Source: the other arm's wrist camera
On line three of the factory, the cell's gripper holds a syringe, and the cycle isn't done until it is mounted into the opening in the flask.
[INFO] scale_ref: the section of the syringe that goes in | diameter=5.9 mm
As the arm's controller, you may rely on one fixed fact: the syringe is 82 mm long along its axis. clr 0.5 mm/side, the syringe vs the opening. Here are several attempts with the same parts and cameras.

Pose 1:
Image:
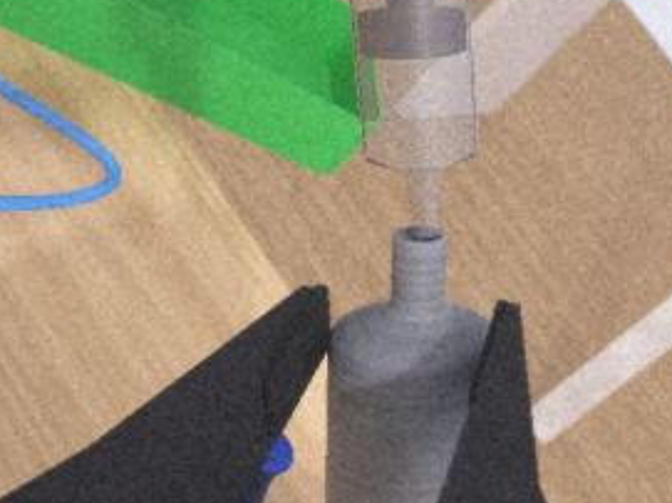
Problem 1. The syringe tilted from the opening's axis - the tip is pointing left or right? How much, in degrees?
6° right
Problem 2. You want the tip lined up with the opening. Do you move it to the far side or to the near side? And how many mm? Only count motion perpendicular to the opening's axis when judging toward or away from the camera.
1.0 mm to the far side

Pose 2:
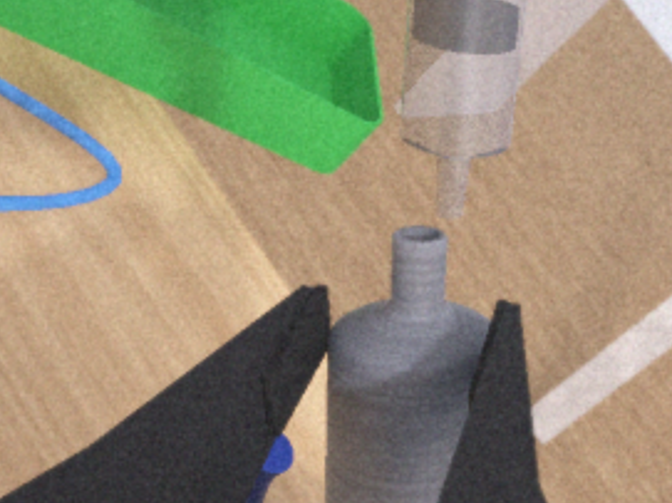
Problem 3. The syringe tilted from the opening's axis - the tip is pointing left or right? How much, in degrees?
2° left
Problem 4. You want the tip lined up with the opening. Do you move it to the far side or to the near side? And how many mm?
4.3 mm to the near side

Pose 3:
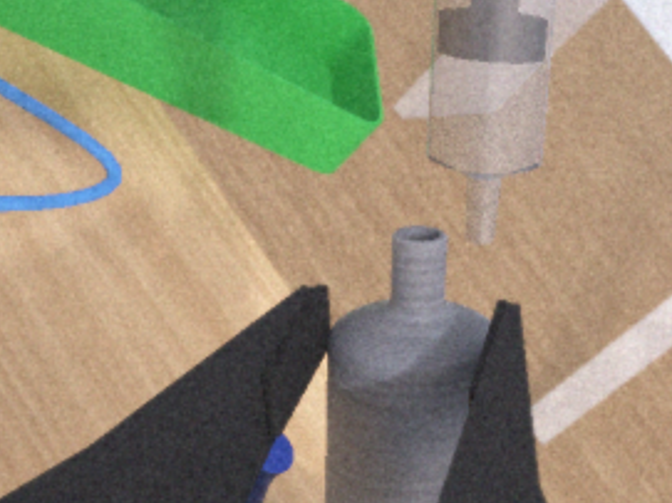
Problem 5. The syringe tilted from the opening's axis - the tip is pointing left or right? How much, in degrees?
0°
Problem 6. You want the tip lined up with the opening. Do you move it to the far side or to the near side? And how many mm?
5.6 mm to the far side

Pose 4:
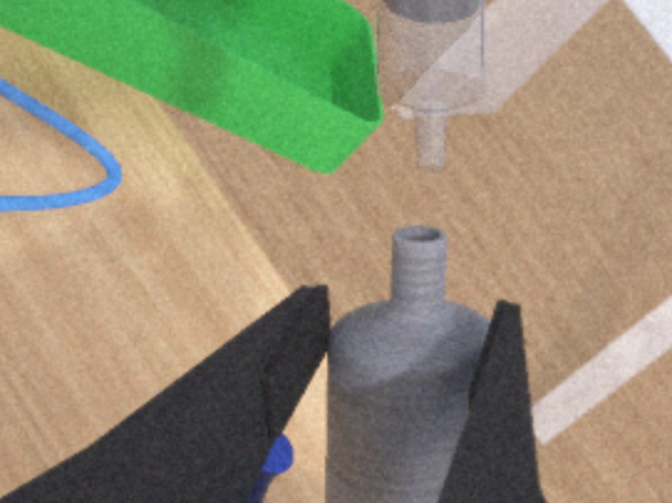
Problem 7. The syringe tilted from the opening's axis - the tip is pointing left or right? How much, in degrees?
2° right
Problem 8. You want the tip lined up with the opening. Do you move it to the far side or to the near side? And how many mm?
0.9 mm to the near side

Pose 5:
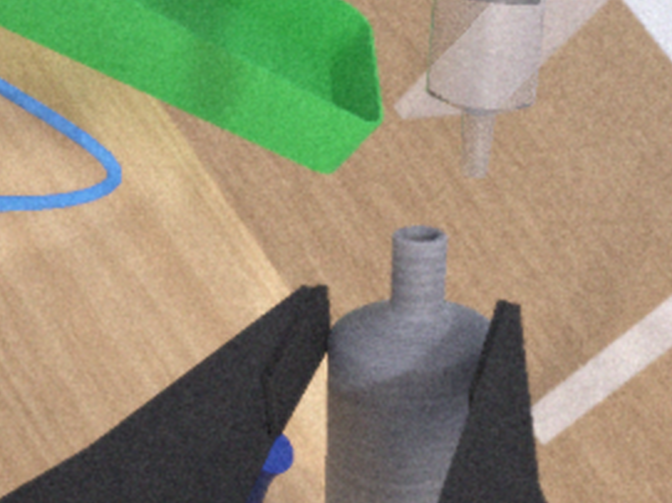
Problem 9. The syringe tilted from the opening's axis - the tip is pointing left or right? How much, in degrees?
2° left
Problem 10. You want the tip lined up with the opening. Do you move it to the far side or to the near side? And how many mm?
7.0 mm to the near side

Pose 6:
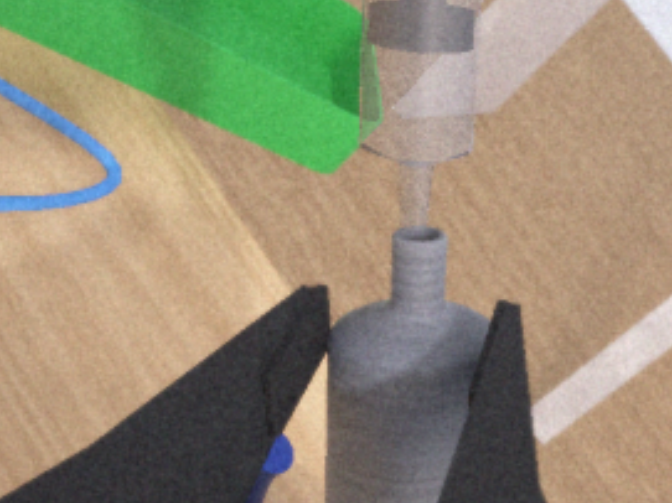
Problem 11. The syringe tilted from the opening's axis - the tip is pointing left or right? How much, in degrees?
0°
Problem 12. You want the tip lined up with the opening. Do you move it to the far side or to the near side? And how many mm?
1.3 mm to the near side

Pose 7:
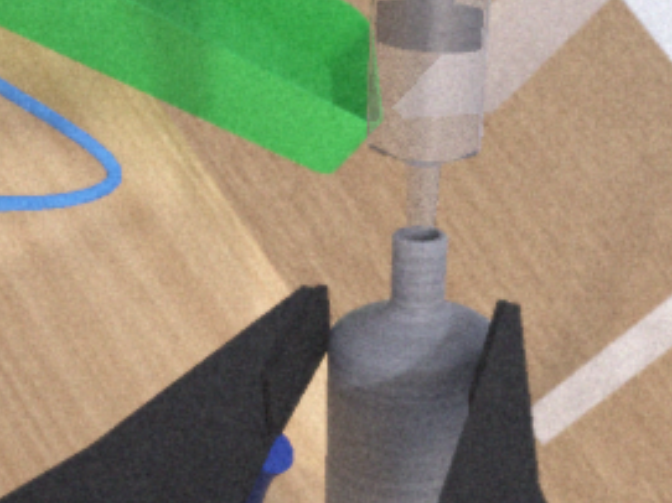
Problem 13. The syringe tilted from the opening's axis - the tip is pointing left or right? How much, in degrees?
0°
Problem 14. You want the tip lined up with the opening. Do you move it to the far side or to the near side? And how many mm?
0.0 mm

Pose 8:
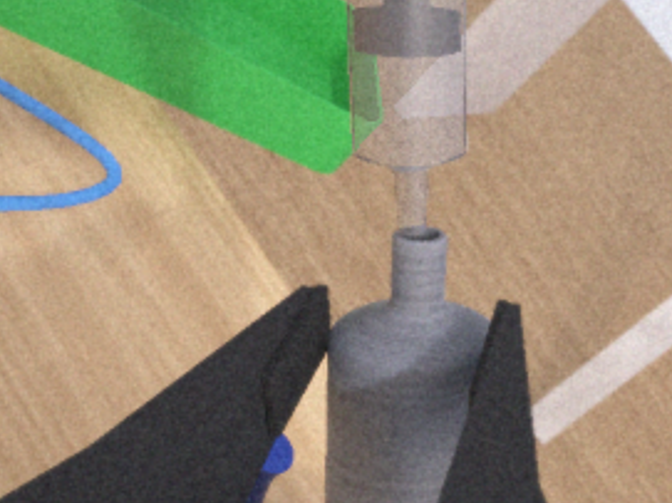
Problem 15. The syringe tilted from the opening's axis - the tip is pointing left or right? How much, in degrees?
3° right
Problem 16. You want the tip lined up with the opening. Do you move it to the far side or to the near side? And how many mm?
0.7 mm to the near side
